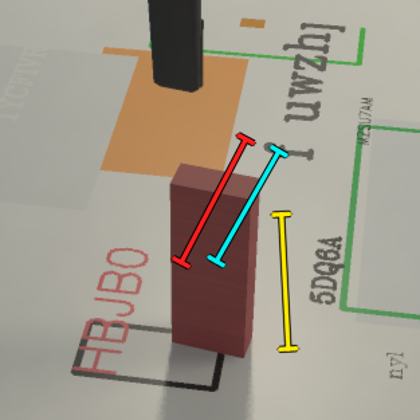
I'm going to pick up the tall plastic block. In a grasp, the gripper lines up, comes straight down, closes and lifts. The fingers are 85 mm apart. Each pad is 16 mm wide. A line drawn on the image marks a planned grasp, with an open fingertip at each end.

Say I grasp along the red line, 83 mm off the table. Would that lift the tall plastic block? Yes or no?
Yes
